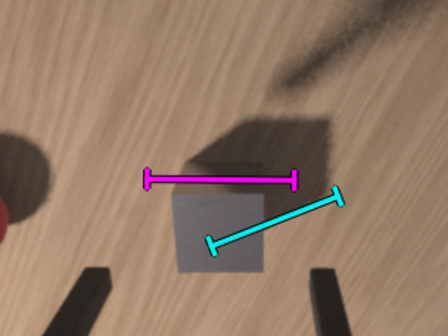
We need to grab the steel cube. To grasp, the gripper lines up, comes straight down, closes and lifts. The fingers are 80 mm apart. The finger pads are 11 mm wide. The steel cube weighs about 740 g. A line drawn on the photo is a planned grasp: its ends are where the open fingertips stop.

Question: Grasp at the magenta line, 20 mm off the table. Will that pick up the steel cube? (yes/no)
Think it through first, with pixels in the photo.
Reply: Open fingertips: [147, 179] and [294, 180]
Way in: clear.
The fingers overlap it by 25 mm from their tips.
Width at the pads: 45 mm
Once gripped, the pads press on it head-on.
Weight: about 740 g
Center of mass: [222, 214], 21 mm horizontally from the middle of where it's gripped
The pads can hold that.
Answer: yes
